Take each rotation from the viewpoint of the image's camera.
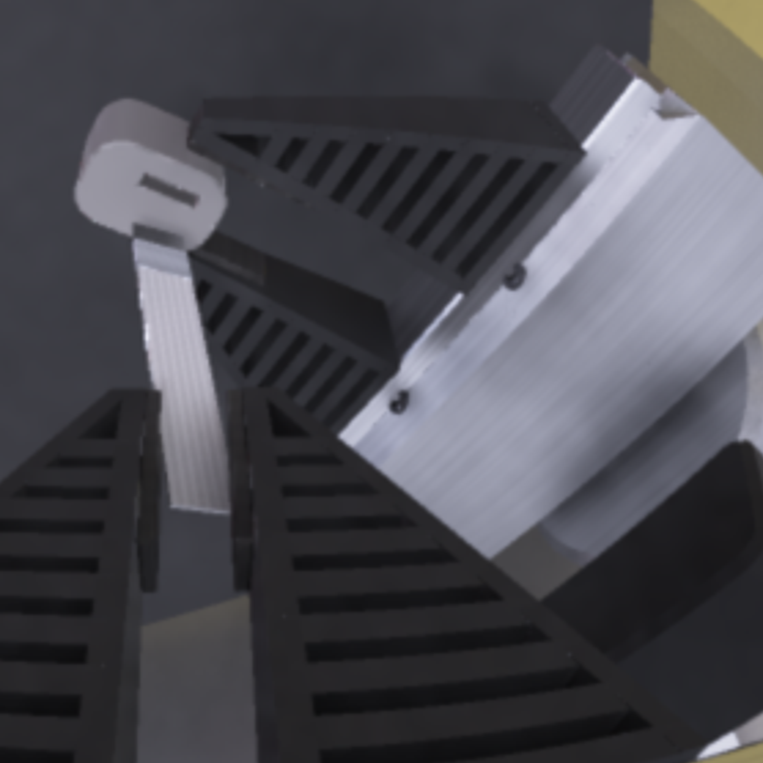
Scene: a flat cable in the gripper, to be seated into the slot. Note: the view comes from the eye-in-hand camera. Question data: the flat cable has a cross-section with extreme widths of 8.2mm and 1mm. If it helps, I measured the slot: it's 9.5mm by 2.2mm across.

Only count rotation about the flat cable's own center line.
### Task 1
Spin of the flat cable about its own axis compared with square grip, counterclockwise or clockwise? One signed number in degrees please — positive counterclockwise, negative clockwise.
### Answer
-26

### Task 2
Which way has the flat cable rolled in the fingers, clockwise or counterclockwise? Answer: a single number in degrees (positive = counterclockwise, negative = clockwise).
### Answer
-26
